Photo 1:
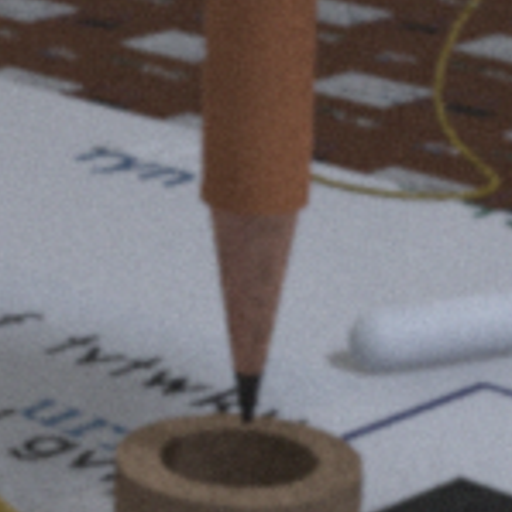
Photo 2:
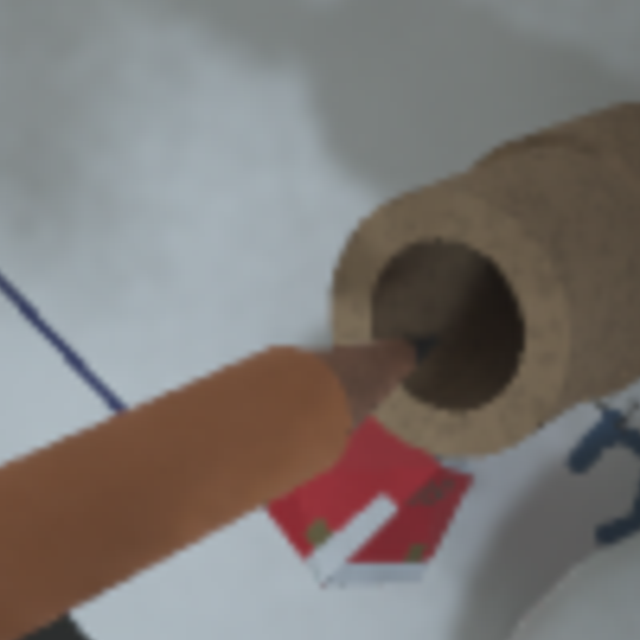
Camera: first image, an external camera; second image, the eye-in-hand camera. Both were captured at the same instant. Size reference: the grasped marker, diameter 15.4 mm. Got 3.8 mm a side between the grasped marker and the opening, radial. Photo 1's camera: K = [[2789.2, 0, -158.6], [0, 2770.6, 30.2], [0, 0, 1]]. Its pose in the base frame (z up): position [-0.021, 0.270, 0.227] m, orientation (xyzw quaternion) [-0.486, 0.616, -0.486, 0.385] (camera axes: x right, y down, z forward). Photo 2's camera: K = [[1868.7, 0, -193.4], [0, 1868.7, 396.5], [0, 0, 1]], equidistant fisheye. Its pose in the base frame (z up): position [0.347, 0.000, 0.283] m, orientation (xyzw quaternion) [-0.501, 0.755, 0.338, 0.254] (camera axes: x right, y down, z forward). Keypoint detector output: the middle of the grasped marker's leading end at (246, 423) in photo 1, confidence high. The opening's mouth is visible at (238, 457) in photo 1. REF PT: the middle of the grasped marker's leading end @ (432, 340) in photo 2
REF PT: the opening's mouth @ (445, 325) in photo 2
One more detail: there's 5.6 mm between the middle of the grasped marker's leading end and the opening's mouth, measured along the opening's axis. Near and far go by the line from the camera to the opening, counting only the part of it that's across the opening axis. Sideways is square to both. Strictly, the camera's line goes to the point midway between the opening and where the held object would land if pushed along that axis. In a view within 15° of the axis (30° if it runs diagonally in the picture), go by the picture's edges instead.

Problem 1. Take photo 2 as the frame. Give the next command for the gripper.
It's lined up and straight, so push it straight in.
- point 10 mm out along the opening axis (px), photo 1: (240, 393)
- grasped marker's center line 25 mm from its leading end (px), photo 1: (252, 259)
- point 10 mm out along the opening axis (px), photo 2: (409, 344)
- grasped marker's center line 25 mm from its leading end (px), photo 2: (333, 390)
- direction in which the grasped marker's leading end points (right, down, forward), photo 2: [0.72, -0.26, 0.64]
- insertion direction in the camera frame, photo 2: [0.72, -0.26, 0.64]
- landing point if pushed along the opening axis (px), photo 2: (452, 329)
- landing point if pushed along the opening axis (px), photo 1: (245, 459)
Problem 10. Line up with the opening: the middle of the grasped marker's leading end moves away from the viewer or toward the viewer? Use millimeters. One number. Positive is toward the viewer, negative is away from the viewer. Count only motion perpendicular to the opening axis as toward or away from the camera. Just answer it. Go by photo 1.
-0.5
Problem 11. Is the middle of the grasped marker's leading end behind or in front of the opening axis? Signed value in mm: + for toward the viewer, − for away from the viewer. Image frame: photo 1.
0.5
